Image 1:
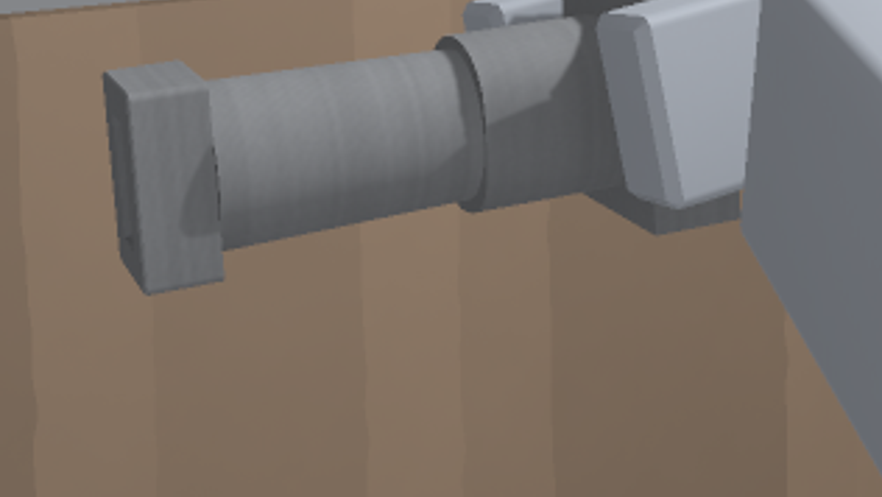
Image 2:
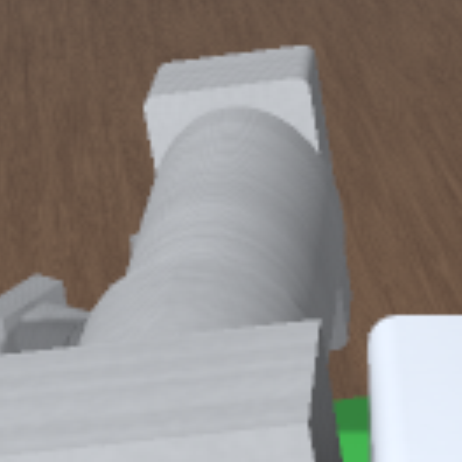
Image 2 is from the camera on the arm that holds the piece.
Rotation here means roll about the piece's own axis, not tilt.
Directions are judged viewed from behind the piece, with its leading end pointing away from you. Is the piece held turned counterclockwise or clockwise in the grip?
counterclockwise
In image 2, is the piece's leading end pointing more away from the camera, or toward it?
away
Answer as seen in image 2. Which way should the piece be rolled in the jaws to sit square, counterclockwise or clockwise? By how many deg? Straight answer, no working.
8° clockwise
